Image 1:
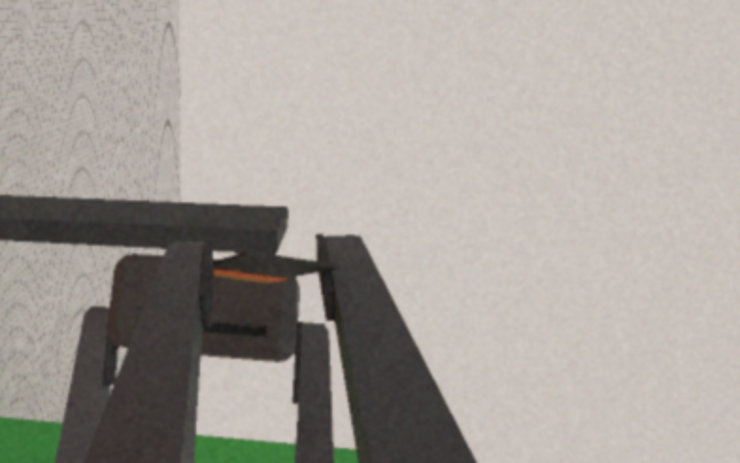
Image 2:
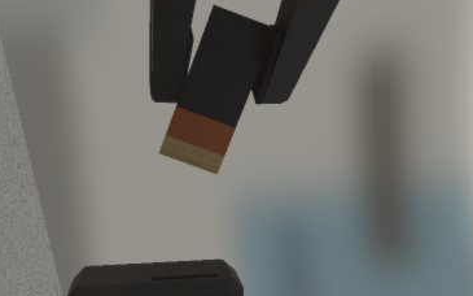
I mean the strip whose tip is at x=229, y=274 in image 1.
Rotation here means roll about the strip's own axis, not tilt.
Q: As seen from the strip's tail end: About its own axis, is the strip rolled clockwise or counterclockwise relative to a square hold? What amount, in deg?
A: Clockwise, 9°
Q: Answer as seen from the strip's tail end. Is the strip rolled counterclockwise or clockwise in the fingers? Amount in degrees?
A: Clockwise, 9°
